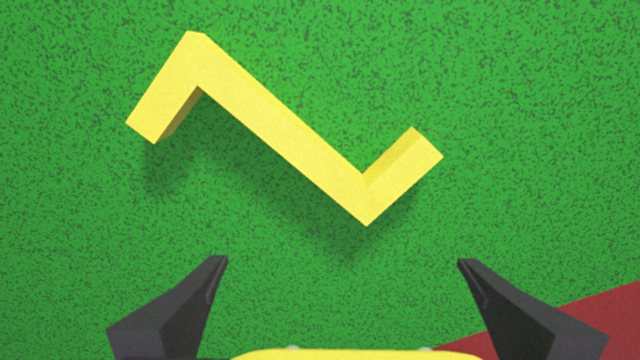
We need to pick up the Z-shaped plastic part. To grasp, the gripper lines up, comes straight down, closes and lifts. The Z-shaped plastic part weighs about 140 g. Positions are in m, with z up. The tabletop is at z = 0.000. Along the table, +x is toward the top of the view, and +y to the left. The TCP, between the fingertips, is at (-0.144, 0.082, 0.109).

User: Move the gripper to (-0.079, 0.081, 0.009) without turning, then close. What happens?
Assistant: A finger hits the Z-shaped plastic part on the way in.

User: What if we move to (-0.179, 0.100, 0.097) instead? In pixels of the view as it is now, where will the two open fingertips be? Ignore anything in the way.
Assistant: (207, 297) and (402, 300)
